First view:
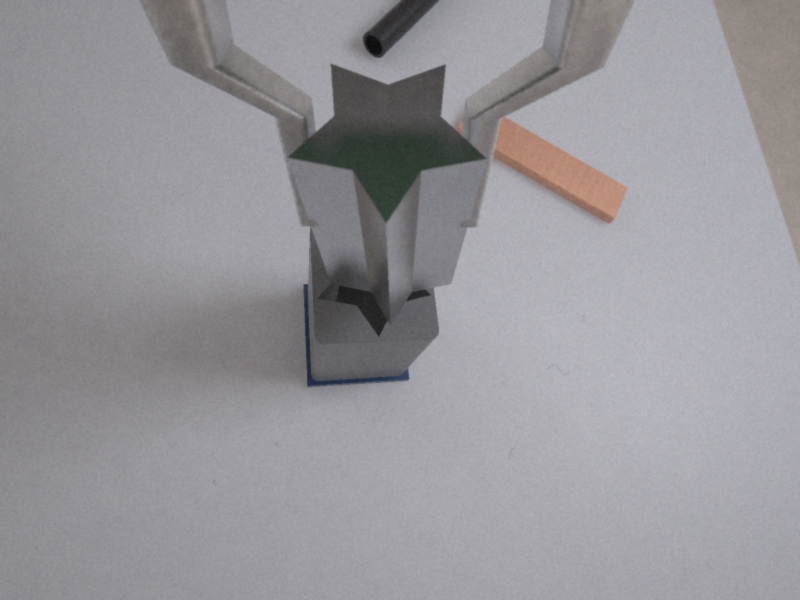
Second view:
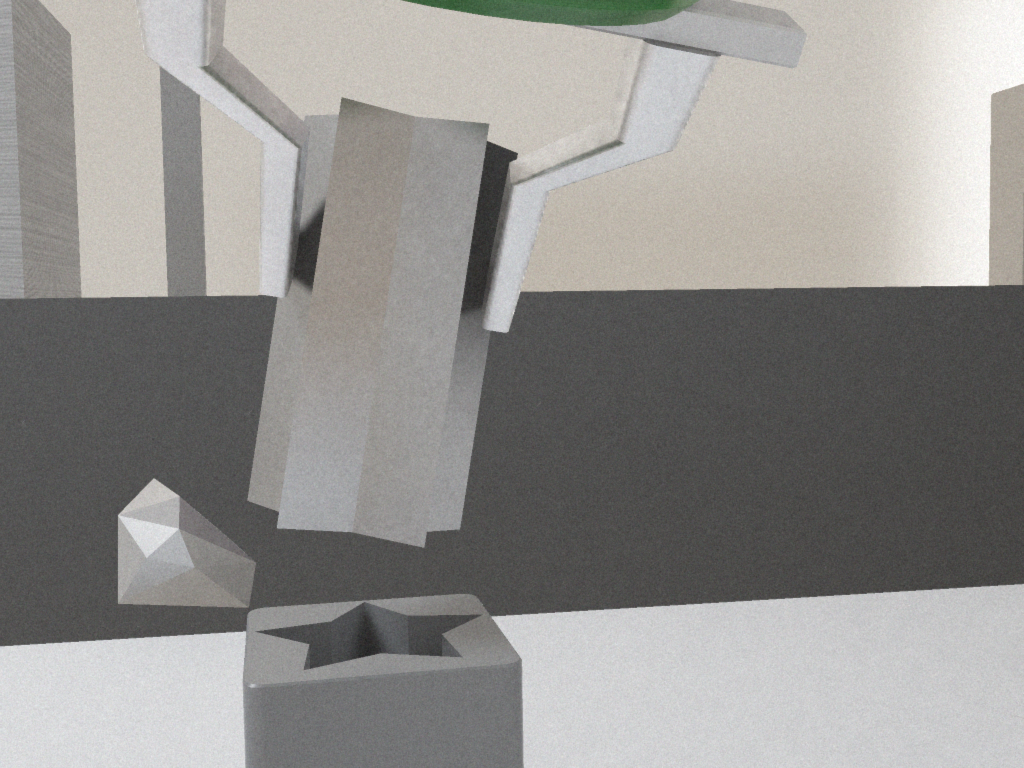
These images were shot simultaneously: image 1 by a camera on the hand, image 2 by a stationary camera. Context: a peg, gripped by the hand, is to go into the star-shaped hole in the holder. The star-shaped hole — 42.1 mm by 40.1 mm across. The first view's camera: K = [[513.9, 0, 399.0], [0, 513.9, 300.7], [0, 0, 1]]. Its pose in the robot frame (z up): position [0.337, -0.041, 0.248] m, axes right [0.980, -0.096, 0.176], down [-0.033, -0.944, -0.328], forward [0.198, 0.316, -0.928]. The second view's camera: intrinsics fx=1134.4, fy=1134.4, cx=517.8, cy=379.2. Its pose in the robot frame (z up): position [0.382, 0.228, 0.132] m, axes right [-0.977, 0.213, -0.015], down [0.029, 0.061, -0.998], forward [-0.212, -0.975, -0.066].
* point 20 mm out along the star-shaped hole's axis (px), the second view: (371, 522)
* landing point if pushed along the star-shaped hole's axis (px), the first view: (382, 286)
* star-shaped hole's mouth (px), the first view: (374, 279)
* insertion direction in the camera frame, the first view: [-0.18, 0.33, 0.93]
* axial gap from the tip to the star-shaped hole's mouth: 20 mm
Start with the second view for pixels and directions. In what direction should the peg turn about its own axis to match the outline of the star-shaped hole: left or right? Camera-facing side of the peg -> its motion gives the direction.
right
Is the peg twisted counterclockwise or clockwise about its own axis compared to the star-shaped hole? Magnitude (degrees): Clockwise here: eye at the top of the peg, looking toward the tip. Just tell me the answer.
clockwise, 6 degrees
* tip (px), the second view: (353, 520)
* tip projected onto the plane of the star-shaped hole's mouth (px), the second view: (356, 629)
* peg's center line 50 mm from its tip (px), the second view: (395, 245)
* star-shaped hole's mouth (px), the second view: (374, 633)
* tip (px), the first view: (391, 265)
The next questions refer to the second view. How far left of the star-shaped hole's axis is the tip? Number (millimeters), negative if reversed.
3
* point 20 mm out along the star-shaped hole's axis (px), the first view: (381, 257)
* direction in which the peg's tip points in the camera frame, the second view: [-0.15, 0.99, 0.03]
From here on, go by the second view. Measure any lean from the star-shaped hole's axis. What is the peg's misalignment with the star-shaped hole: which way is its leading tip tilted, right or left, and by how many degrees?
Left, 10 degrees
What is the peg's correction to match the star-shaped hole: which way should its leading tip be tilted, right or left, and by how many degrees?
Right, 10 degrees
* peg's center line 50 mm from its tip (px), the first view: (389, 186)
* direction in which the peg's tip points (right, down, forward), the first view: [0.00, 0.32, 0.95]
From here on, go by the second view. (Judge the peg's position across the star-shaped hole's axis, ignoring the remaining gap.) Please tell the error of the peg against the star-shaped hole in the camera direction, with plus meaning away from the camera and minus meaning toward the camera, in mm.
+3 mm
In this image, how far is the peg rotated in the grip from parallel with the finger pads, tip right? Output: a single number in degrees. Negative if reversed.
0
